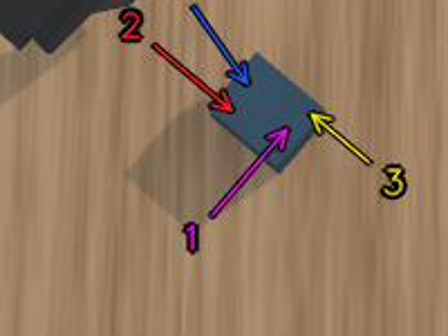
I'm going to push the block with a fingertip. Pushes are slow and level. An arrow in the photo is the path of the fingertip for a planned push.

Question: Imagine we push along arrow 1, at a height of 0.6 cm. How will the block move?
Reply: It slides, and turns counterclockwise by about 45° (seen from above).
